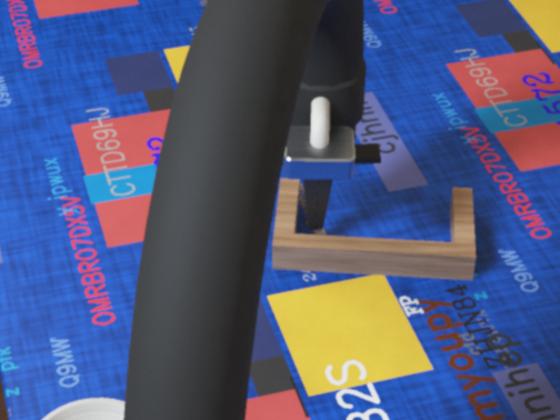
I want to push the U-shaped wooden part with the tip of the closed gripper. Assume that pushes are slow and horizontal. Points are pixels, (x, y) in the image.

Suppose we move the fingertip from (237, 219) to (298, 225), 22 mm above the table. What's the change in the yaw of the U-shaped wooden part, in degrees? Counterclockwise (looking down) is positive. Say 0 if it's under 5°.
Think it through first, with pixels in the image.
In the image, it goes mostly right.
The center of mass is at (373, 239). Projected to the push's height, it's at (374, 231).
The push's line passes through the center of mass.
Pushing right, through the center of mass, slides it with almost no turn.
Answer: 0
